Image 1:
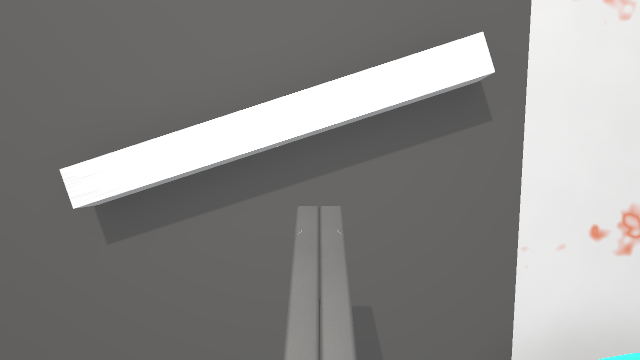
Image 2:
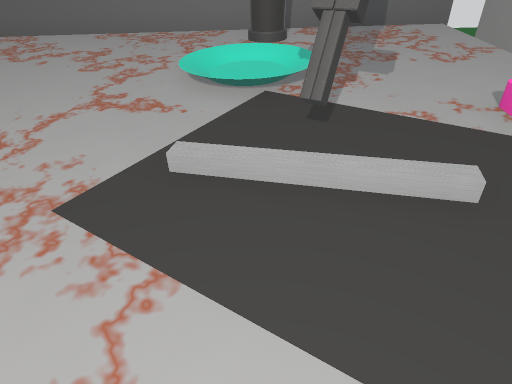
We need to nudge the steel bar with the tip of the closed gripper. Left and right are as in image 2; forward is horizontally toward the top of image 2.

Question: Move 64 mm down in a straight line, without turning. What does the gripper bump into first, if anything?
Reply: The table
